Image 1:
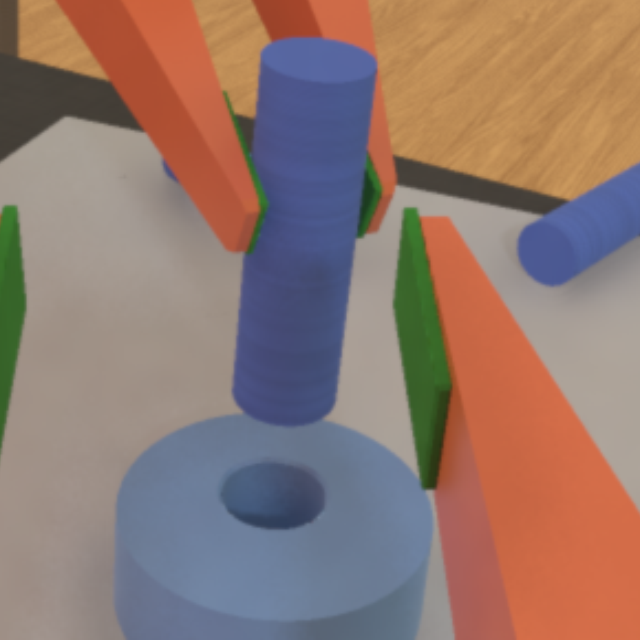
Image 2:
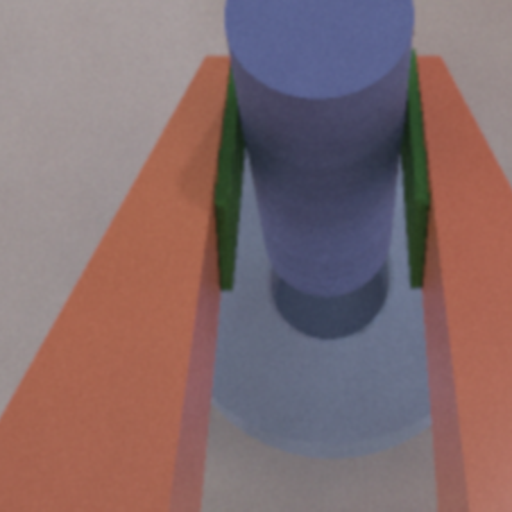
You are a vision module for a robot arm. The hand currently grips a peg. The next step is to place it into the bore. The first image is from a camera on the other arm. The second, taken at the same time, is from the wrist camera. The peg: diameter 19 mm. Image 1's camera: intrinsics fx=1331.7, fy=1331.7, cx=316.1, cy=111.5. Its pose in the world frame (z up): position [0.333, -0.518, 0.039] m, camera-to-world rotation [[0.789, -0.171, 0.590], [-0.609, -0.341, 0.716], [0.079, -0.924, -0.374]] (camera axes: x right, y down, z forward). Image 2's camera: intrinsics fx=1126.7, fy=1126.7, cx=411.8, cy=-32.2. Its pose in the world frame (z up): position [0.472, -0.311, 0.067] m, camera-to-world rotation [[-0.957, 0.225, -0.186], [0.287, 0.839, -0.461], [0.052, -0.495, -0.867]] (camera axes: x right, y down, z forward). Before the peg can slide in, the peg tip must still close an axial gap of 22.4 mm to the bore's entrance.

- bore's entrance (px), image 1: (273, 492)
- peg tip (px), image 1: (284, 393)
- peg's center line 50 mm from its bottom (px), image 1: (310, 146)
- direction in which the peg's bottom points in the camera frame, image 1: [-0.10, 0.91, 0.41]
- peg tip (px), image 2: (328, 232)
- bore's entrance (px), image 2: (330, 277)
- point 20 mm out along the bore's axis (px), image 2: (328, 243)
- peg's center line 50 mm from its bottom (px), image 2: (322, 82)
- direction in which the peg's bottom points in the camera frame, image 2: [-0.05, 0.53, 0.84]
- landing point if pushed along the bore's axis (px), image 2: (329, 272)
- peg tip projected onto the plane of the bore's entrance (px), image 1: (275, 494)
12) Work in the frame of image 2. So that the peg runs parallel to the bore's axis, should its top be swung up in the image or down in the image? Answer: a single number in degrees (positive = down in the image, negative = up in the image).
3
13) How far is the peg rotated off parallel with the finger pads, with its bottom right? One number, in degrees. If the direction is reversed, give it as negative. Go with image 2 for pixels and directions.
1
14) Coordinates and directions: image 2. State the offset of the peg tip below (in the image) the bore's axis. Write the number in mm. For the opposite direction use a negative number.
-0.9
